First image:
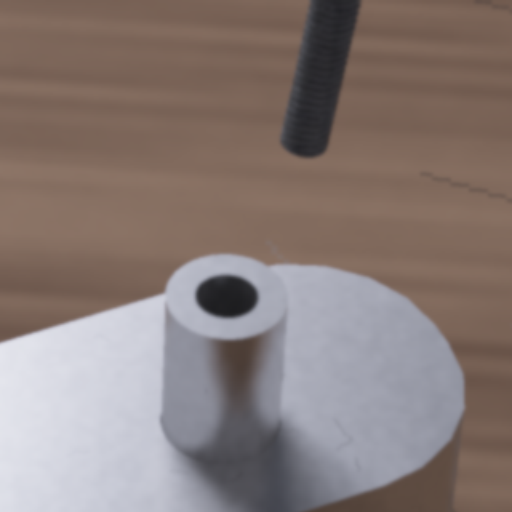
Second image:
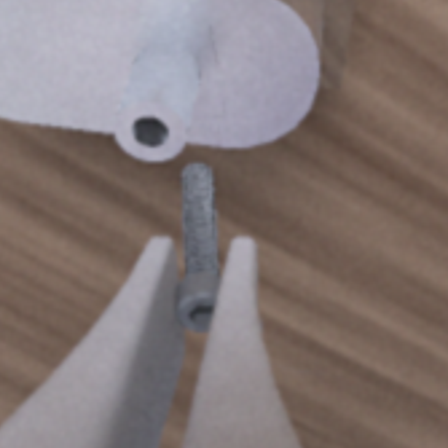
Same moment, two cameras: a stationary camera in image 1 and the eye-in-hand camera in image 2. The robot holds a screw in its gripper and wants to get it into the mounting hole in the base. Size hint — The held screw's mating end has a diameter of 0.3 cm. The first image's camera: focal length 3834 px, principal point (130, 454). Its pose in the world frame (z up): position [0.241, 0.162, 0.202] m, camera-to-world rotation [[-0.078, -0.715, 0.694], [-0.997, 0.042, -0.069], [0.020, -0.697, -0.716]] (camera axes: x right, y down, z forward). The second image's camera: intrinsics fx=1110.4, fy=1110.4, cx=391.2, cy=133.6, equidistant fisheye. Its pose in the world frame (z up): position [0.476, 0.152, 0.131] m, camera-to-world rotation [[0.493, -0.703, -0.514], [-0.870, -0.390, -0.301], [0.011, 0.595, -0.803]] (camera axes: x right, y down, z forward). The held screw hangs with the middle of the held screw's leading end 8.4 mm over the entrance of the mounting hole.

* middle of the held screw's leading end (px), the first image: (303, 144)
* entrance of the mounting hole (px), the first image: (226, 296)
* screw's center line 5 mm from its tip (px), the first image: (318, 76)
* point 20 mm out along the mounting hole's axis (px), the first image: (240, 40)
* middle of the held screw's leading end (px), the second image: (197, 174)
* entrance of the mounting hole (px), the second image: (150, 131)
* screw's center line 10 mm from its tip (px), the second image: (200, 247)
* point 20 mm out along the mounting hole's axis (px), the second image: (114, 269)
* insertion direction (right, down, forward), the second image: [-0.01, -0.60, 0.80]
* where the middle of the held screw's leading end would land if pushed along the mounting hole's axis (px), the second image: (208, 121)
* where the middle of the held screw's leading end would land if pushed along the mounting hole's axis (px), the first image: (296, 248)
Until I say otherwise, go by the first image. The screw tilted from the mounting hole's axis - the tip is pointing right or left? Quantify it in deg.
7 degrees left
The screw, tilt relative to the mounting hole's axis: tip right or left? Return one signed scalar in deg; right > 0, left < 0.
-7
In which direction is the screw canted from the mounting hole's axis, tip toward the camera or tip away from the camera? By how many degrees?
5 degrees toward
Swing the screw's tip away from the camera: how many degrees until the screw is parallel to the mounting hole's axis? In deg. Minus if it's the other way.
+5
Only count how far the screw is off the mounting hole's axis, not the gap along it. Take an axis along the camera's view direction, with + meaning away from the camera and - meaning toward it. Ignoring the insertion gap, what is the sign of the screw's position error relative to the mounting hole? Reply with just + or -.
+
